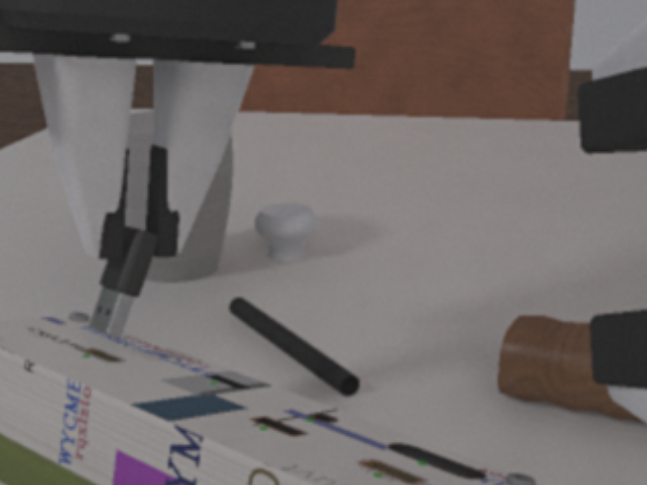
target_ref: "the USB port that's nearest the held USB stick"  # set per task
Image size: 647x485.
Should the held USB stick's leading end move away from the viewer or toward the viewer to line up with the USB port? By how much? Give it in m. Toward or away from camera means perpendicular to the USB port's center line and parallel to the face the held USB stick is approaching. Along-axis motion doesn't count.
Can't tell exactly from this view: somewhere between 0.0080 m toward and 0.0020 m away. I'd look again from closer, or from another side.

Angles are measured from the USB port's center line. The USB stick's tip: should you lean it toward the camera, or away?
away

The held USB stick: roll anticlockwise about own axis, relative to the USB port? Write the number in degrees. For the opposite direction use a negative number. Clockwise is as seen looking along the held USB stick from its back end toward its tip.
-17

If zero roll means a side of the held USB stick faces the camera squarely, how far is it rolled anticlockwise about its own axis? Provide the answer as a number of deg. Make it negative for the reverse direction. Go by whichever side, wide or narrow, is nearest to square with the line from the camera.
27

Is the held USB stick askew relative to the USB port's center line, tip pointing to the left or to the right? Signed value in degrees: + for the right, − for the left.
-12

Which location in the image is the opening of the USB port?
(101, 355)

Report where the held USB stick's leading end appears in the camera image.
(104, 333)

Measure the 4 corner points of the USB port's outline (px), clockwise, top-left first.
(79, 350), (93, 348), (124, 360), (109, 362)

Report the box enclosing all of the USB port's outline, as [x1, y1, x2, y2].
[79, 348, 124, 362]

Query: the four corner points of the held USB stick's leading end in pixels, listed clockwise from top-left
(87, 327), (101, 332), (120, 339), (106, 334)

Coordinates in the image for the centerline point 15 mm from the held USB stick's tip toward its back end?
(122, 281)

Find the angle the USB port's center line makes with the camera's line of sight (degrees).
76 degrees

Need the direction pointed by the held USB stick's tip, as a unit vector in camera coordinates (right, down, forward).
[-0.33, 0.94, 0.00]

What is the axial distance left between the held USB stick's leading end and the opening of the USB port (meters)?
0.0062 m

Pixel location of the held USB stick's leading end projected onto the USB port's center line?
(103, 333)

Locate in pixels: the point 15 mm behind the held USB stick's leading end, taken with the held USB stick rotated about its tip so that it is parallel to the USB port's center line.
(110, 279)
